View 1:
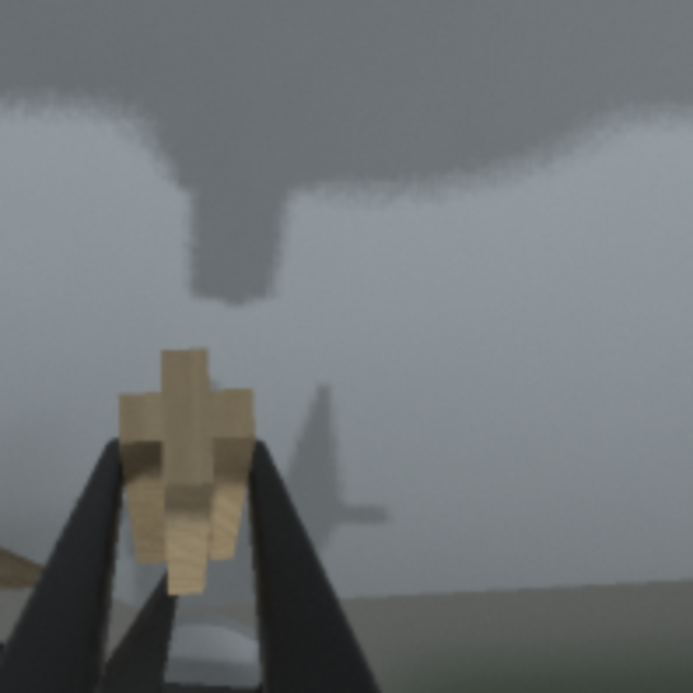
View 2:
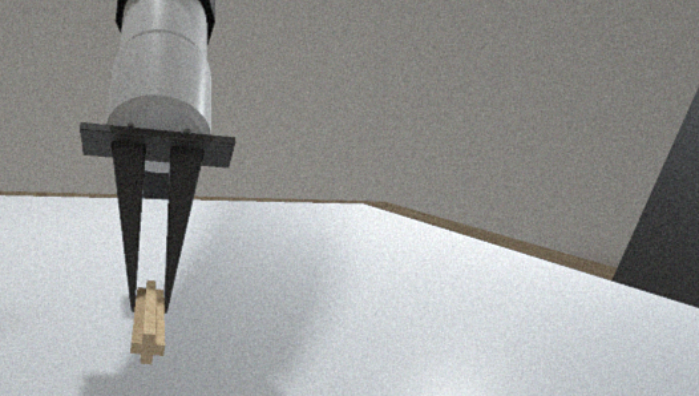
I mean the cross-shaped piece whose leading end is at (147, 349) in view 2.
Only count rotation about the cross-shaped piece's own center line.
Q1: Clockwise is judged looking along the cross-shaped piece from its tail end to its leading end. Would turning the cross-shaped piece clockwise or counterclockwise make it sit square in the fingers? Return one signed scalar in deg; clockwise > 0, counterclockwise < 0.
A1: 3
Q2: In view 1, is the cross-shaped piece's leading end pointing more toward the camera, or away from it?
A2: Away
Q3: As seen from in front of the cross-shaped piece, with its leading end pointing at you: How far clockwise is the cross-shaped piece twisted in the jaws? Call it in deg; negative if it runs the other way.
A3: 3
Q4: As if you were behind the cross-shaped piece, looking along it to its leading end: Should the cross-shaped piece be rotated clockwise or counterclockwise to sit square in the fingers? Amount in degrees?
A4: 3° clockwise
